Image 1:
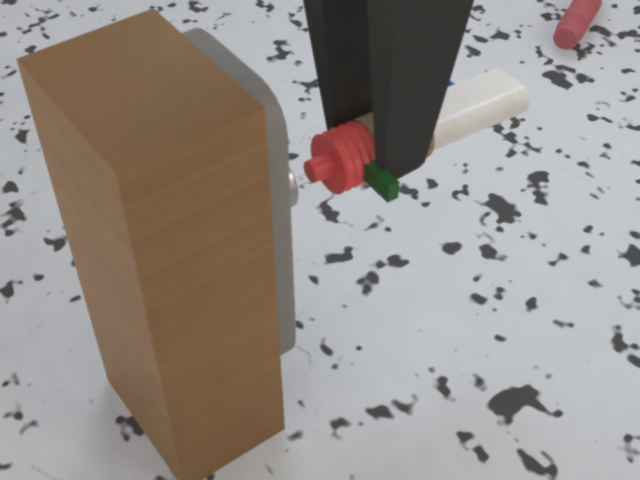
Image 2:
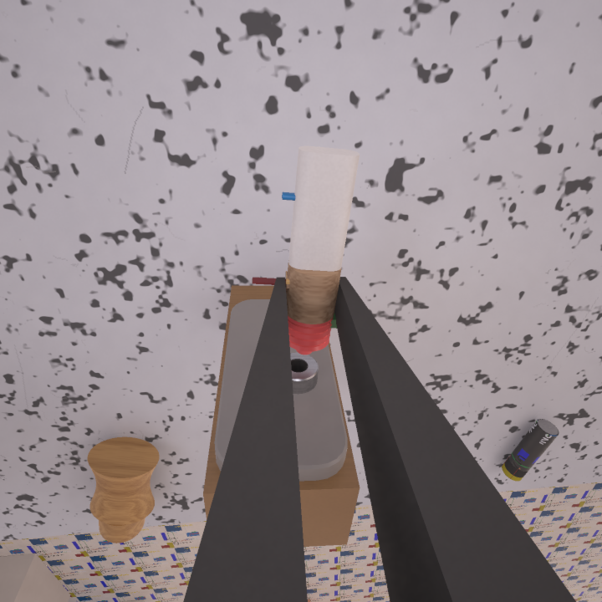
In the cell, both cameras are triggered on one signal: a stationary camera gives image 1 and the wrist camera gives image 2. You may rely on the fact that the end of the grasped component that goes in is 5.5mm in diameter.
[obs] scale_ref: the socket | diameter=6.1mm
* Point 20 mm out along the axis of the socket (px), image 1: [351, 144]
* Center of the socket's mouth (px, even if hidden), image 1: [282, 178]
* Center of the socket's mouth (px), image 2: [297, 365]
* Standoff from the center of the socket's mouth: 6.4 mm
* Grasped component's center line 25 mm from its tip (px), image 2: [312, 281]
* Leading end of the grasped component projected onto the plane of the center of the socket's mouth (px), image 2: [303, 364]
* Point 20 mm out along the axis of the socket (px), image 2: [301, 315]
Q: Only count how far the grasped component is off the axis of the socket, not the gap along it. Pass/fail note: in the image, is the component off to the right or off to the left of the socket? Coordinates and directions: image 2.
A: Off to the right
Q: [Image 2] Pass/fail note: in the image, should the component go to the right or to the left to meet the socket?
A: To the left
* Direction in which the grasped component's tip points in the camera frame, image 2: [-0.10, 0.86, 0.51]
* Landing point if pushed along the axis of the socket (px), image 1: [286, 183]
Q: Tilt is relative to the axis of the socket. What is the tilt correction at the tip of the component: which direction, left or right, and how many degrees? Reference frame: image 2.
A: Right, 2°
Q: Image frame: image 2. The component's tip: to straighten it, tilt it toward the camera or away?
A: Away, by 2°.
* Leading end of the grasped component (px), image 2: [304, 349]
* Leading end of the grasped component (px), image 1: [309, 172]
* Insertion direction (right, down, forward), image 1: [-0.81, 0.43, -0.41]
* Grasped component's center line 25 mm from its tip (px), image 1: [396, 136]
